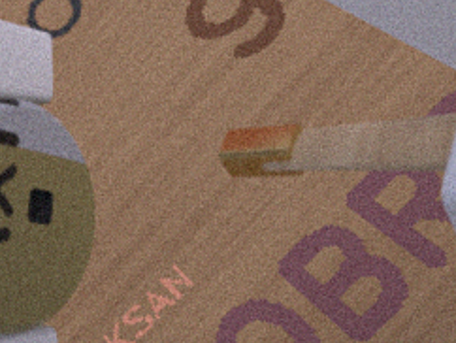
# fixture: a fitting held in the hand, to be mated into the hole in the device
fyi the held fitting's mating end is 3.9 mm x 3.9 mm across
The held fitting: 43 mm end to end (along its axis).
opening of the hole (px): (40, 206)
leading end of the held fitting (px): (230, 153)
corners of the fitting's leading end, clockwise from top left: (228, 126), (244, 151), (232, 180), (215, 155)
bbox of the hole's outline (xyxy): [26, 186, 54, 226]
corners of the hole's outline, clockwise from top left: (30, 186), (54, 191), (51, 226), (26, 222)
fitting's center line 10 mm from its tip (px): (324, 148)
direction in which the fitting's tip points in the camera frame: [-0.70, 0.03, 0.71]
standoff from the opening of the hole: 26.7 mm
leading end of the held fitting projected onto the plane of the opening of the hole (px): (42, 163)
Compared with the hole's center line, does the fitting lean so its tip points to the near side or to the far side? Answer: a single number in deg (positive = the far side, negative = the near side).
0
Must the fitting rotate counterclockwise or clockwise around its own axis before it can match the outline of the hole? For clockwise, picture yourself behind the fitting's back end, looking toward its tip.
counterclockwise
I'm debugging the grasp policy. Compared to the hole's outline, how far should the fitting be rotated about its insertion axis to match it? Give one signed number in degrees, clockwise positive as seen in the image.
-31°
